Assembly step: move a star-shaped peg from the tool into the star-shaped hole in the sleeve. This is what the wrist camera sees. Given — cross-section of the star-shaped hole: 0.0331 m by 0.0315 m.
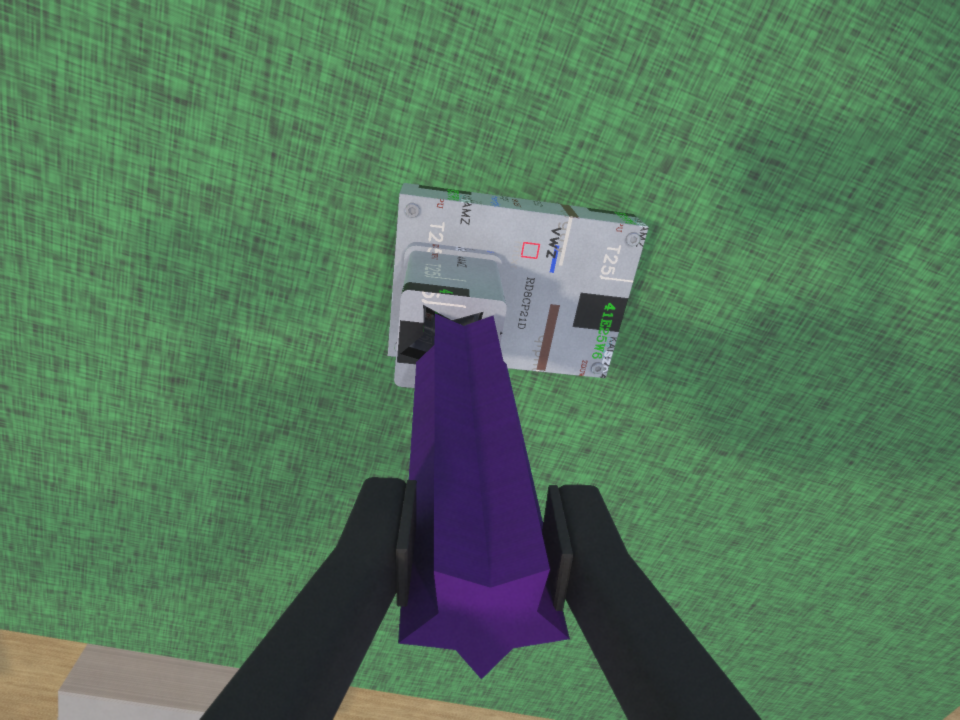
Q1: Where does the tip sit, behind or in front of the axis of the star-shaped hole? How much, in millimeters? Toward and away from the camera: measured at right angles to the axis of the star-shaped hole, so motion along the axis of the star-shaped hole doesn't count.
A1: behind, 0.8 mm
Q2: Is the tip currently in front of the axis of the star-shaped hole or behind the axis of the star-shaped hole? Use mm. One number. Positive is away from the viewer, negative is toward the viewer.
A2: 0.8
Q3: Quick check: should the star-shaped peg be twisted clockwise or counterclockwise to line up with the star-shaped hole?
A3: clockwise
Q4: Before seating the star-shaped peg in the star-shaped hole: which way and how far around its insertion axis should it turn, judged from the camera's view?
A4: clockwise 4.6°
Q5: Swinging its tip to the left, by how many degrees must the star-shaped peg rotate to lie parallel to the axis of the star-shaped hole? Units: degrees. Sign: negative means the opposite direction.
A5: -1.4
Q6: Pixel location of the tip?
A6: (462, 350)
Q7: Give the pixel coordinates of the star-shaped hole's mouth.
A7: (448, 345)
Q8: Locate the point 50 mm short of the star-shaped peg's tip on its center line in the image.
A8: (470, 436)
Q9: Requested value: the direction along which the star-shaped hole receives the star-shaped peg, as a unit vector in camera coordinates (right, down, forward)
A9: [-0.04, -0.47, 0.88]
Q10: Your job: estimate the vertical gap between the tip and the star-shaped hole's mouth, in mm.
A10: 2.4 mm
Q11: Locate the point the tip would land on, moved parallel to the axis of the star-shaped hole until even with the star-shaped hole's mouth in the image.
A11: (462, 347)
